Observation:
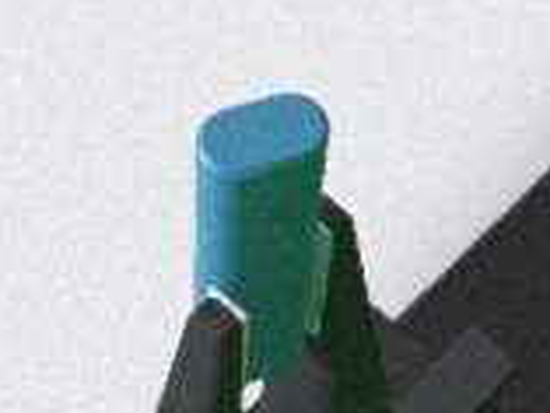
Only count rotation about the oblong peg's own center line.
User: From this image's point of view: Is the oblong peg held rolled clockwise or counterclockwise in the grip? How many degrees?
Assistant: 28° clockwise

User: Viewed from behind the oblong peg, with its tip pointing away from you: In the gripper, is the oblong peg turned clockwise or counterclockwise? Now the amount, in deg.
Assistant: 28° counterclockwise
